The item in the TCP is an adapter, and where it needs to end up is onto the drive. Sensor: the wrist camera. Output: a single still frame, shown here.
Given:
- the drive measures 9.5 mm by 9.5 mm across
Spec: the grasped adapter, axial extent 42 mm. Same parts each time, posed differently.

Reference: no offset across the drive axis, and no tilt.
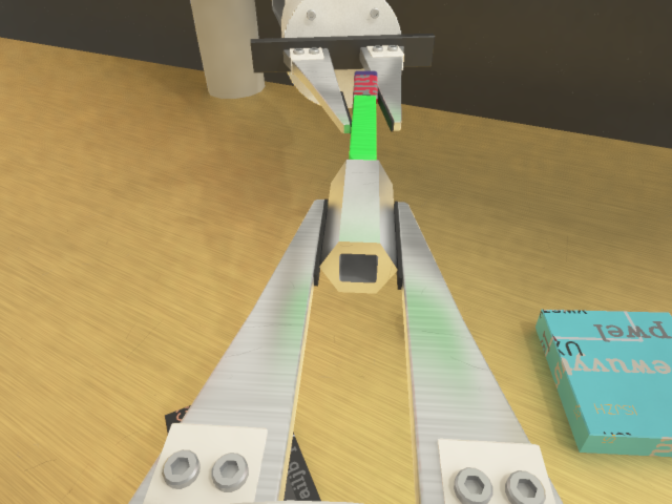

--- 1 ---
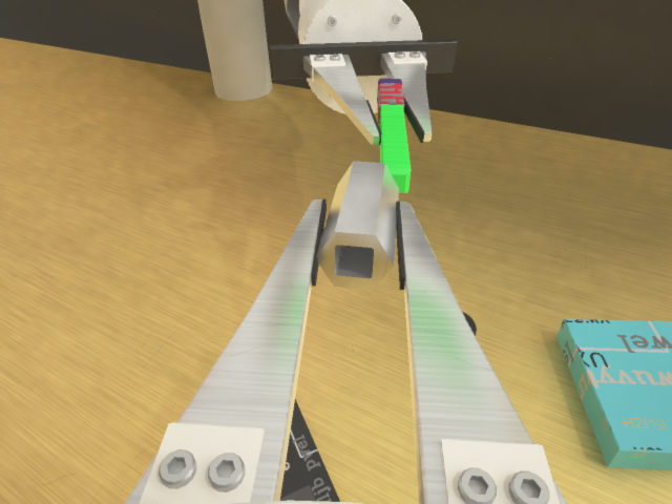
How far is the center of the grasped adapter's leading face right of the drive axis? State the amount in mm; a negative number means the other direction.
-9

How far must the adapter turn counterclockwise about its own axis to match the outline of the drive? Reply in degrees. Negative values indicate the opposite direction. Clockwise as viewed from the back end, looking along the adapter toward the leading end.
0

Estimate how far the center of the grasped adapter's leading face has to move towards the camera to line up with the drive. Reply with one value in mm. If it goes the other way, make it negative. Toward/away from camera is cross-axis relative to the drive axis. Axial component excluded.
-1
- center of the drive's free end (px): x=395, y=183
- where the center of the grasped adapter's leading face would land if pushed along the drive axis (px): x=368, y=180

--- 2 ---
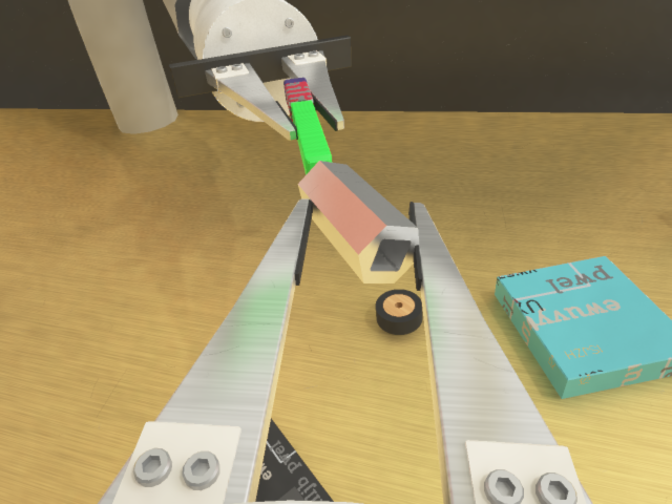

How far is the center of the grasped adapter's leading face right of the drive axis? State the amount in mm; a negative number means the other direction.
0

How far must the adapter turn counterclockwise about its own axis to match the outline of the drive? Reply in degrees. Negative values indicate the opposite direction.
24
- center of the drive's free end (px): x=319, y=170
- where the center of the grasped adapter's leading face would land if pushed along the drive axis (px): x=320, y=170

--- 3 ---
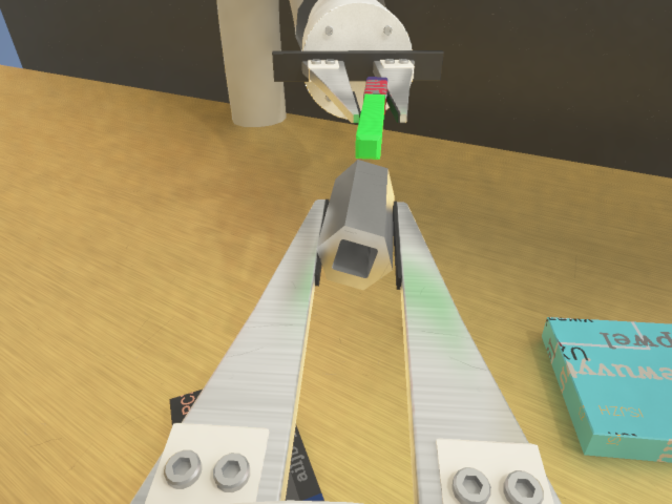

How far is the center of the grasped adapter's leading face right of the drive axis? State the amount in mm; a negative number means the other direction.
1

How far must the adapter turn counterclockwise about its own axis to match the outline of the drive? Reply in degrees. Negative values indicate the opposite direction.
14

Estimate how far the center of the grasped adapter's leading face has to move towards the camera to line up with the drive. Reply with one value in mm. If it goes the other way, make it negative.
4
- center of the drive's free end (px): x=367, y=148
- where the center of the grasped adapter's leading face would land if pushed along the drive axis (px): x=368, y=158

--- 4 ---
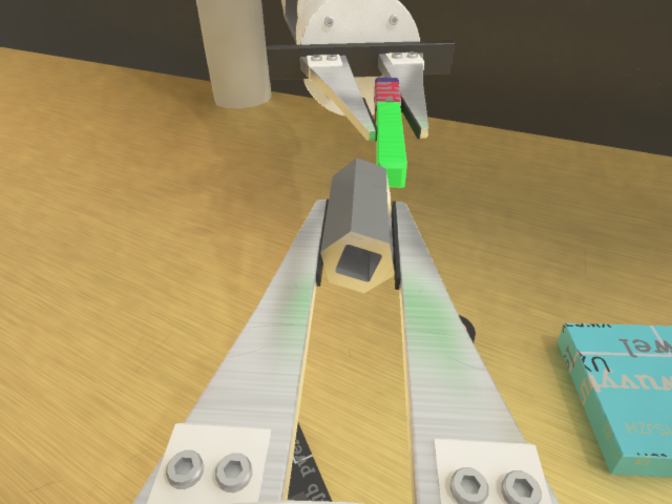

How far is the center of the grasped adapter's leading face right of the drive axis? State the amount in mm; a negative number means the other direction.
-10

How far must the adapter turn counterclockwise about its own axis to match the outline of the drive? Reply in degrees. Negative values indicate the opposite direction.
18

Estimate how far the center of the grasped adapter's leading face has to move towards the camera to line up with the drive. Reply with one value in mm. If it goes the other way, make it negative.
2
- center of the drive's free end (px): x=391, y=177
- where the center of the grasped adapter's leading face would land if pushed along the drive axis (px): x=361, y=182

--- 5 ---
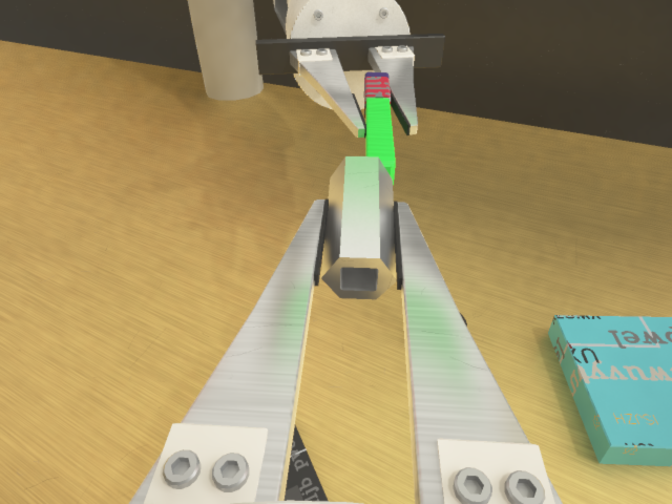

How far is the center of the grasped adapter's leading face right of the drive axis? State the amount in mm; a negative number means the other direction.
-6

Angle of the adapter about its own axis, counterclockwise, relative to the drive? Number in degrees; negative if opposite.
0

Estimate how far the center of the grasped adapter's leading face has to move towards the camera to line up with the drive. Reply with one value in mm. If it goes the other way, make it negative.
-1
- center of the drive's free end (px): x=380, y=175
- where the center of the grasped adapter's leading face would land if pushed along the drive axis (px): x=361, y=174

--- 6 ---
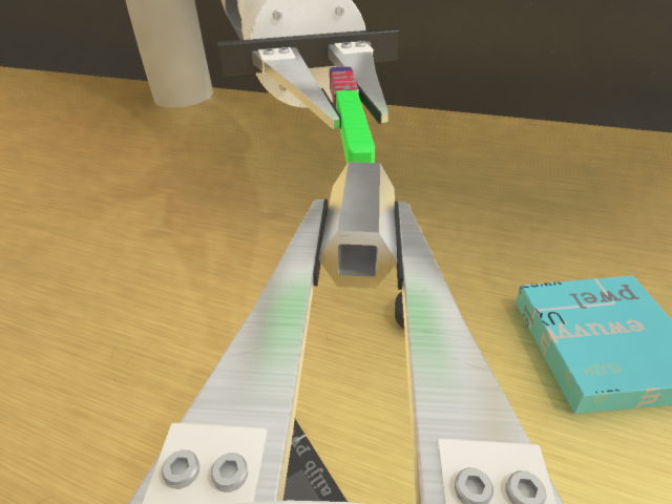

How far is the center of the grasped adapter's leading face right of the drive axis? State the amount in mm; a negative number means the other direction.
-2

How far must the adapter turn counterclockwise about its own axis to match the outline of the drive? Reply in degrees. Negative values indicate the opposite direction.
0

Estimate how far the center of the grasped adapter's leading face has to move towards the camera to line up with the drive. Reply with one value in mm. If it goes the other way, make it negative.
2
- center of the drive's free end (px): x=361, y=161
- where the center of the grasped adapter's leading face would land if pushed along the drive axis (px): x=358, y=166
